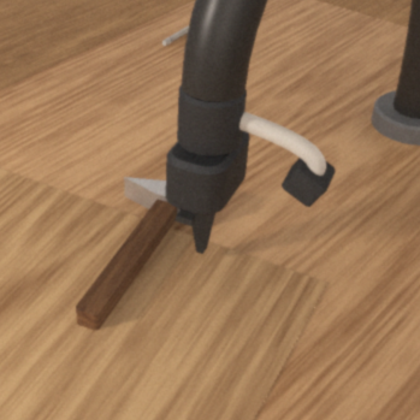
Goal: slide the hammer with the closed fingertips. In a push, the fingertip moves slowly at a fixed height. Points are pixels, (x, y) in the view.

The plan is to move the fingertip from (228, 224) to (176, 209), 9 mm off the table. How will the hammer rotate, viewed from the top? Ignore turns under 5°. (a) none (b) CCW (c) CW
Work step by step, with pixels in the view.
In the view, it goes mostly left.
The center of mass is at (170, 206).
The push's line passes through the center of mass.
Pushing left, through the center of mass, slides it with almost no turn.
Answer: a
